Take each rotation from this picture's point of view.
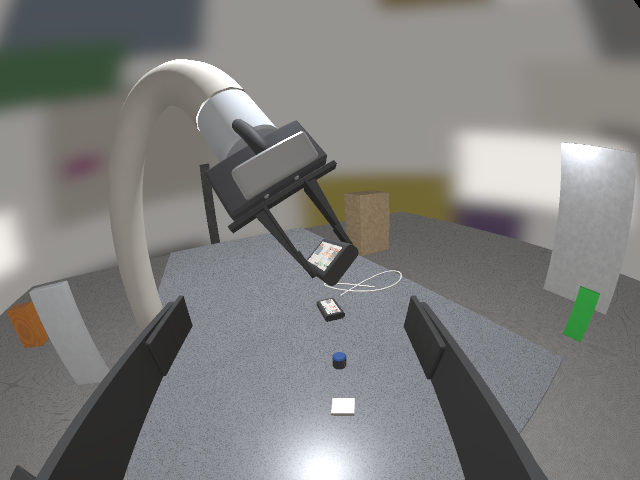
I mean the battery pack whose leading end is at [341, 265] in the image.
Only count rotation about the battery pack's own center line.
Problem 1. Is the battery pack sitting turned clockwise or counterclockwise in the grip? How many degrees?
17° counterclockwise
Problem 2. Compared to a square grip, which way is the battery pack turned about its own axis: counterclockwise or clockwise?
Counterclockwise
